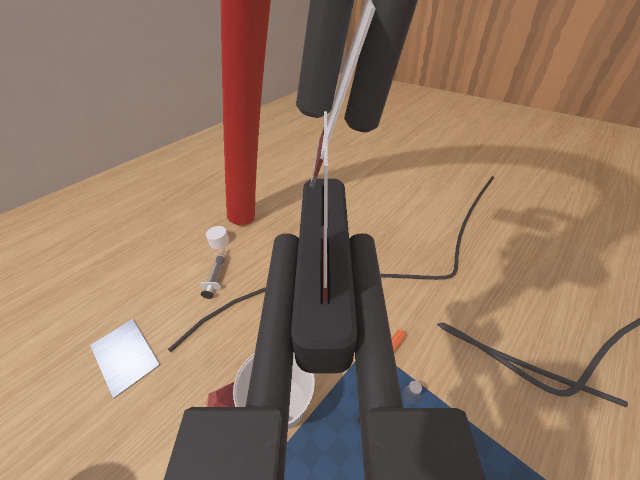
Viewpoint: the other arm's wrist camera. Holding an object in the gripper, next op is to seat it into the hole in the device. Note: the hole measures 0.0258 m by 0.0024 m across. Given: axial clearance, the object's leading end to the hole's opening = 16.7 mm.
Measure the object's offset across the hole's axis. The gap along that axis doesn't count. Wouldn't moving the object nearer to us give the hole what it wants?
No
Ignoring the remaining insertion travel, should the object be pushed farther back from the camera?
Yes.
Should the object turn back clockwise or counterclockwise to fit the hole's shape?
counterclockwise
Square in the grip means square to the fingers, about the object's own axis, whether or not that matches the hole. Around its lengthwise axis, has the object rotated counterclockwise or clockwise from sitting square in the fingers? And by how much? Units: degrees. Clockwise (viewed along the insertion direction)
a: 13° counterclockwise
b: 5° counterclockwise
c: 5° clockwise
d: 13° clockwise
a
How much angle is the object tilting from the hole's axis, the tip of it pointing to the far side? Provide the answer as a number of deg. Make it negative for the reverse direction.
0
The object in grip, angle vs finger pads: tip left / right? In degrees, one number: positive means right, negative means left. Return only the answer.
-7
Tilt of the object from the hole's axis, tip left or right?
Left
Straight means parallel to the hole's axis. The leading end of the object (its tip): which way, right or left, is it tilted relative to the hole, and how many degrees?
Left, 18°
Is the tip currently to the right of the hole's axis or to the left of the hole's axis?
Left
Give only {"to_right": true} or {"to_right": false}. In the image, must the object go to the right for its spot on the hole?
{"to_right": true}
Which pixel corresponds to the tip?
(315, 167)
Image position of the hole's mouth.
(324, 203)
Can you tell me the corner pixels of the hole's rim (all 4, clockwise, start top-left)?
(321, 183), (327, 183), (328, 225), (321, 225)
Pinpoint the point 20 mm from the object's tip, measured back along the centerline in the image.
(334, 108)
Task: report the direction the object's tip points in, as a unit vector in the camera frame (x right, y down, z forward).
[-0.30, 0.68, 0.67]
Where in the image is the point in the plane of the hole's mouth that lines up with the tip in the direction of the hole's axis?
(316, 206)
